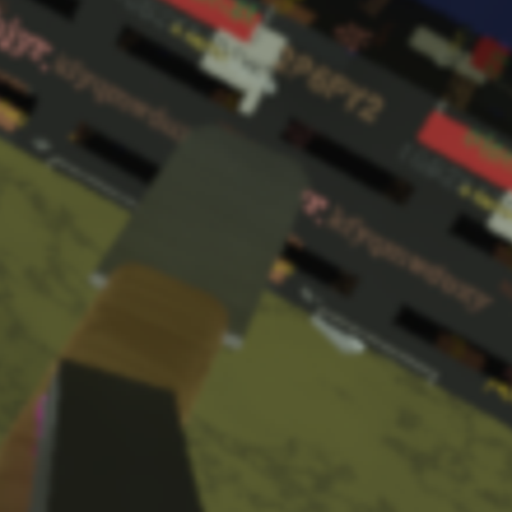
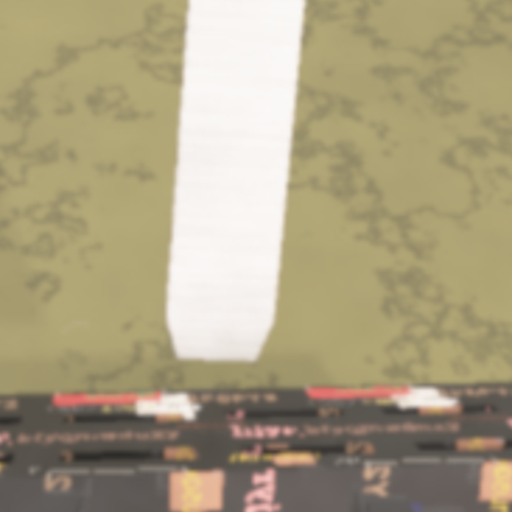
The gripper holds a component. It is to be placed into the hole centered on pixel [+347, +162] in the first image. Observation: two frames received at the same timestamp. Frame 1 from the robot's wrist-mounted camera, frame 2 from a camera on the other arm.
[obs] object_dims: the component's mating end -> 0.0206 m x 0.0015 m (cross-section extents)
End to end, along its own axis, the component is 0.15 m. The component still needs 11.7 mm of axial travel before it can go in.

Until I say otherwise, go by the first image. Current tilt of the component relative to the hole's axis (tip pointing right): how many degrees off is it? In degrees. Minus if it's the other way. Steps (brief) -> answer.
Tip at (256, 145)
50 mm back along its center line: (193, 259)
If it were straight, that would be at (164, 258)
The difference has a component of 29.0 px right
At about 7.2 px/mm, that's 29.0 / 7.2 = 4.0 mm
Its rear end leans asin(4.0 / 50) = 5° that way, so its tip points left
=> -5

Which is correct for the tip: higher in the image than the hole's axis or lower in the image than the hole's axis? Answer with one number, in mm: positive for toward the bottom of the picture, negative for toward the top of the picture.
-5.2
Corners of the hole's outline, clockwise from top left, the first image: (291, 115), (417, 186), (403, 208), (279, 138)
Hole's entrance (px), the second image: (283, 413)
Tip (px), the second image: (216, 358)
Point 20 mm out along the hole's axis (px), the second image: (287, 315)
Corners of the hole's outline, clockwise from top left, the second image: (223, 411), (339, 408), (345, 415), (226, 418)
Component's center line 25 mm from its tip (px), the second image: (227, 229)
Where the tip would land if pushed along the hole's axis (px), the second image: (215, 415)
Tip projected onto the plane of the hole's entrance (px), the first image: (273, 123)
